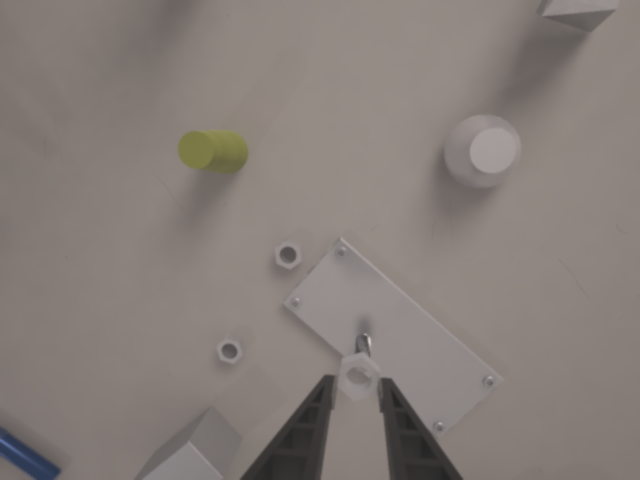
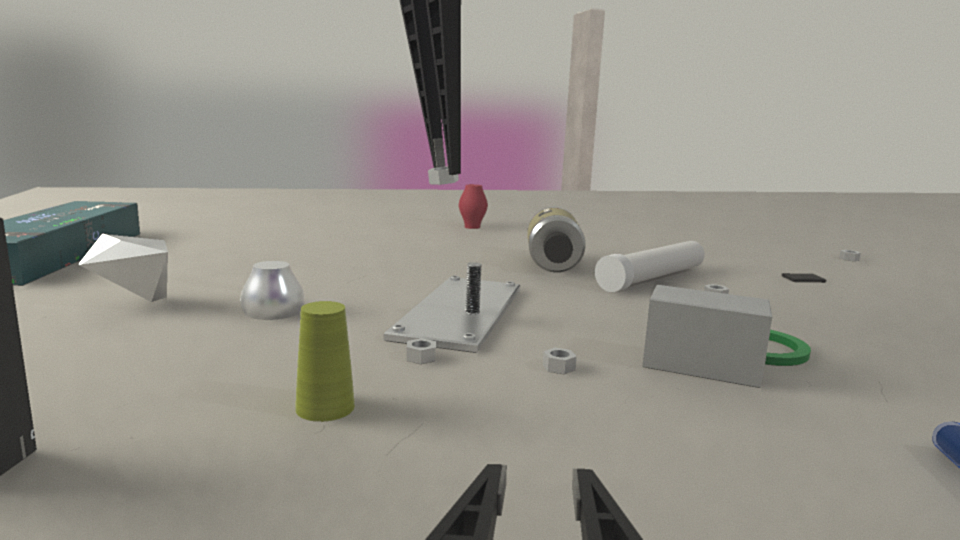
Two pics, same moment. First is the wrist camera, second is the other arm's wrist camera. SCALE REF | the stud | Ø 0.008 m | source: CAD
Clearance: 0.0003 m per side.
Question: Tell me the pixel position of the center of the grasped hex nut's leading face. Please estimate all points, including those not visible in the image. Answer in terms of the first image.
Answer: (358, 372)
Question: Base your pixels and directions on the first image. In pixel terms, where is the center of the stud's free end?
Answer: (361, 364)
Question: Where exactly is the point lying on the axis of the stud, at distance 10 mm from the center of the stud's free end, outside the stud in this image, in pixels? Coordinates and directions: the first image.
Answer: (361, 375)
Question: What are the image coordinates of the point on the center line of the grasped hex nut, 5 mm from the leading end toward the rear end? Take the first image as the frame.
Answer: (358, 377)
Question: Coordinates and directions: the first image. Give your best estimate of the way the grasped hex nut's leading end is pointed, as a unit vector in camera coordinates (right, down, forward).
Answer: [0.10, -0.05, 0.99]
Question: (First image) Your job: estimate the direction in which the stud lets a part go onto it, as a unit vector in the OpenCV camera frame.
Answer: [0.12, -0.18, 0.98]
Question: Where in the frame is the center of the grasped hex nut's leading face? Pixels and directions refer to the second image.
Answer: (444, 182)
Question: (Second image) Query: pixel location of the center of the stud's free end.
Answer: (474, 263)
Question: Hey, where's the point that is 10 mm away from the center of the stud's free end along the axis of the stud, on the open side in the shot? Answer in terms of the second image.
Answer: (475, 245)
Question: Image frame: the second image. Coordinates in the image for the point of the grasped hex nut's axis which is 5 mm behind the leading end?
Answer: (443, 172)
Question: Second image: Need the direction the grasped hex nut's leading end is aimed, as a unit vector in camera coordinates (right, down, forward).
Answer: [0.09, 0.96, 0.28]
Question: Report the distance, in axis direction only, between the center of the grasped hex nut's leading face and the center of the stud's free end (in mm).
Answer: 42.8 mm
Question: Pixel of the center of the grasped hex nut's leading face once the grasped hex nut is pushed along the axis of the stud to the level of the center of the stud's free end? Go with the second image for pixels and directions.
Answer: (442, 266)
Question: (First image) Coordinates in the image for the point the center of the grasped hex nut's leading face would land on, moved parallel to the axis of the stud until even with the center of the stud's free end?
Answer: (361, 325)
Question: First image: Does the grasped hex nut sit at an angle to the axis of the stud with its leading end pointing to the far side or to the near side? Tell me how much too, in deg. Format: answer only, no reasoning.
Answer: far side, 8 degrees
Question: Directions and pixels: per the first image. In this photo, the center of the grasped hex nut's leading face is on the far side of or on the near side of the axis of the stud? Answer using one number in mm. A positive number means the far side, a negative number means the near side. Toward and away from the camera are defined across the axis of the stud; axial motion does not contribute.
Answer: -18.4
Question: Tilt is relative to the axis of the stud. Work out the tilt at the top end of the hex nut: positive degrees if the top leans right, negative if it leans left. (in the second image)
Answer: -8°
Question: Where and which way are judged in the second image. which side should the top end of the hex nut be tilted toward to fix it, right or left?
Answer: right
